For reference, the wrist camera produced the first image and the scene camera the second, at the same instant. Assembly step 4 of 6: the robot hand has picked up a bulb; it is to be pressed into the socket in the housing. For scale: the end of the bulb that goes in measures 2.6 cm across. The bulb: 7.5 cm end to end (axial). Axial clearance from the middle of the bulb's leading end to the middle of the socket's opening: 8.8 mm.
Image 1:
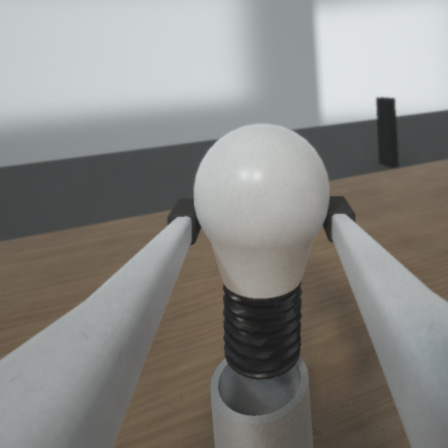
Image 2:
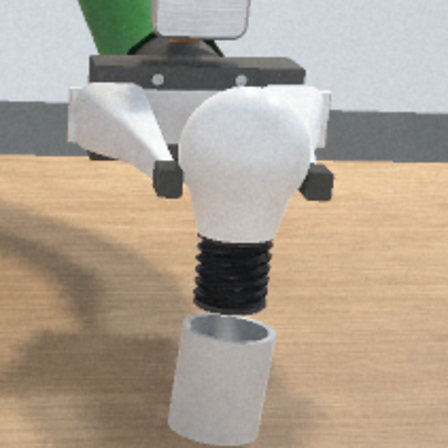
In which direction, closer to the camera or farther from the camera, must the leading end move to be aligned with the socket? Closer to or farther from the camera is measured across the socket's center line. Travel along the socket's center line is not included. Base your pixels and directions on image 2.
farther

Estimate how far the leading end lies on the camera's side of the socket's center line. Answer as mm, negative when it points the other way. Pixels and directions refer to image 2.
1.0

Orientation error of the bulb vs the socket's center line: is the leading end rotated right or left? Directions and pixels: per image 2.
right

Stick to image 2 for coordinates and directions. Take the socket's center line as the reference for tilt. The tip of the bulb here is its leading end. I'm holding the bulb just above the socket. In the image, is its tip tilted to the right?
Yes

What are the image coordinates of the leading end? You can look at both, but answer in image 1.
(262, 350)

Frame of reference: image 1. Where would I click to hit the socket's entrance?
(259, 378)

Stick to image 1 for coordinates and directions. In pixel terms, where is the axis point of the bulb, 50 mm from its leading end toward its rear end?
(262, 202)

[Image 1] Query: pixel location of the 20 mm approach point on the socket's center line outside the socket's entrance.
(255, 320)

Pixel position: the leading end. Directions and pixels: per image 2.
(229, 304)

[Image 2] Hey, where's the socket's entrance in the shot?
(229, 328)

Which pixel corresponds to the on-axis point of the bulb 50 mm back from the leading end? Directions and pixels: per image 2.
(242, 163)

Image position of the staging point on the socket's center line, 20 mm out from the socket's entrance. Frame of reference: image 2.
(238, 273)

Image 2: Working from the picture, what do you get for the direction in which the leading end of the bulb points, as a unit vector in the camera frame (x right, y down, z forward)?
[-0.01, 0.93, 0.37]

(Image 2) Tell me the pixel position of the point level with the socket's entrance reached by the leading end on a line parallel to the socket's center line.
(225, 328)

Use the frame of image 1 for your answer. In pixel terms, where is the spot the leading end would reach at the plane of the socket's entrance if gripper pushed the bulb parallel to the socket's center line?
(264, 376)

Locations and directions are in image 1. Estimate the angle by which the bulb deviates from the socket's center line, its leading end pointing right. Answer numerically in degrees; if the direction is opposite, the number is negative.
-4

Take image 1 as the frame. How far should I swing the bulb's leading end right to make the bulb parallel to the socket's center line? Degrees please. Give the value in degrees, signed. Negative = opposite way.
4
